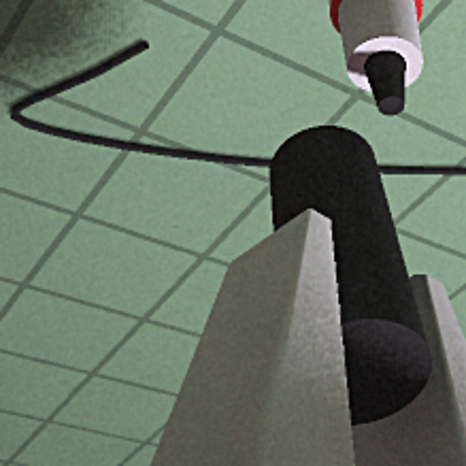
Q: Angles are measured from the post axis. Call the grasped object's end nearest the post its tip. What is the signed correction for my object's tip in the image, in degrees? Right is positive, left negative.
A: 5.3°
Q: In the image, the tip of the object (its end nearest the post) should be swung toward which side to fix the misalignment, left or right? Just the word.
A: right
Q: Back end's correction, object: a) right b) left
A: b
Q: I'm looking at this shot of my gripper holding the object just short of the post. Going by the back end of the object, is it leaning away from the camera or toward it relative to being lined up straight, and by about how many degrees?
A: Toward the camera, 11.8°
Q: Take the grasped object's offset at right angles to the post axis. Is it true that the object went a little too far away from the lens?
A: Yes
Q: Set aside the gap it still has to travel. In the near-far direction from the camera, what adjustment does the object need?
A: Move it nearer the camera.
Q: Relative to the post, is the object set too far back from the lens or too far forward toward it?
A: Too far back from the lens, 10.5 mm.
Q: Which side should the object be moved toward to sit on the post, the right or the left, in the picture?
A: right
